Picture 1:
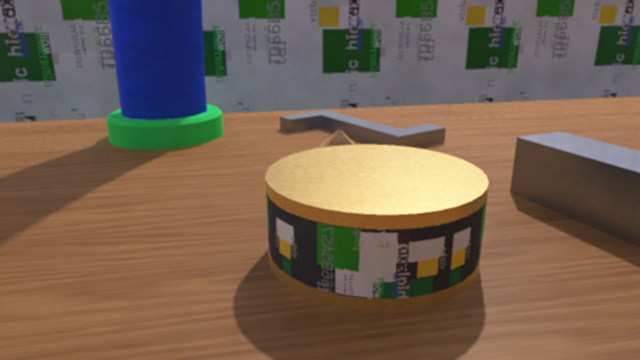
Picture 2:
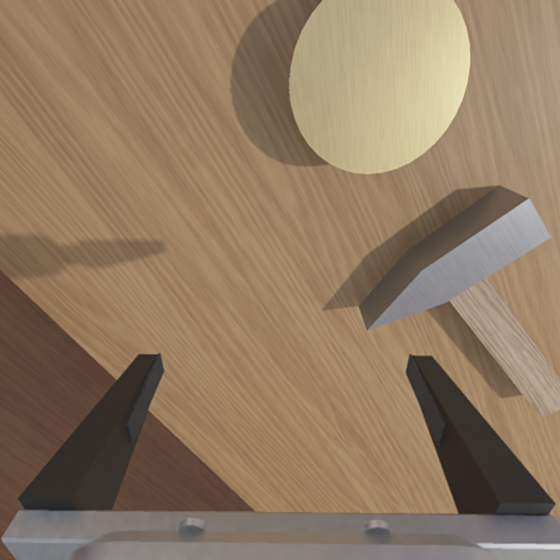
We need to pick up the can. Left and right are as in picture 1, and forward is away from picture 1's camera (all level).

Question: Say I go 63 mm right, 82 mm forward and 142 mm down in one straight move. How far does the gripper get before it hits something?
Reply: About 130 mm
